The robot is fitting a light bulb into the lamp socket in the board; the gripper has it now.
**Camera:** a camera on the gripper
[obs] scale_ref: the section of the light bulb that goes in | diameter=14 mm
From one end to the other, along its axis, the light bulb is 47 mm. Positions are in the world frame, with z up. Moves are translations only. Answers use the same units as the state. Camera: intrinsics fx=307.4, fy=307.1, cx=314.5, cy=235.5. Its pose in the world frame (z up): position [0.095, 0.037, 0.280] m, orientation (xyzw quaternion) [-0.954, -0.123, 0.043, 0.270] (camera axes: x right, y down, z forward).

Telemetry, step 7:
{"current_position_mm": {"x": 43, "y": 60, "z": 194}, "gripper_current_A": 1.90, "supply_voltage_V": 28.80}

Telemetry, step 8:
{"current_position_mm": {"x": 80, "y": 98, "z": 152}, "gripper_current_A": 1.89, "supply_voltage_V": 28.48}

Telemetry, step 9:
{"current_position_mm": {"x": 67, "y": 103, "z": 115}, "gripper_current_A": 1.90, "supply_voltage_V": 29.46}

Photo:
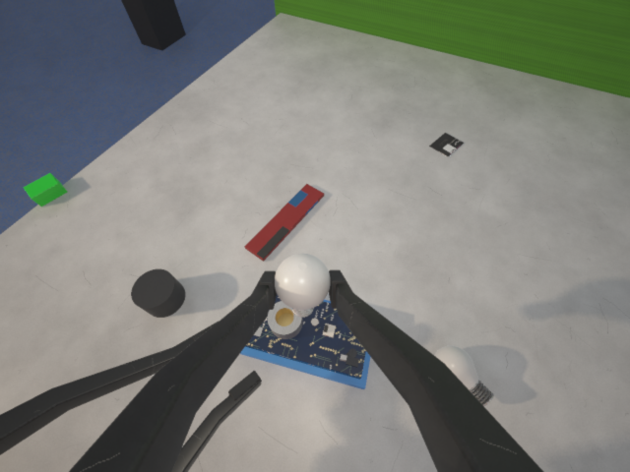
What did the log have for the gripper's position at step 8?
{"x": 80, "y": 98, "z": 152}
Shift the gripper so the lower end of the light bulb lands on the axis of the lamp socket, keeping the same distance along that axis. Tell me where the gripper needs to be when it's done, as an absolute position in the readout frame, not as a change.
{"x": 47, "y": 109, "z": 115}
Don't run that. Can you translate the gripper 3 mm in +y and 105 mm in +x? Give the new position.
{"x": 172, "y": 106, "z": 115}
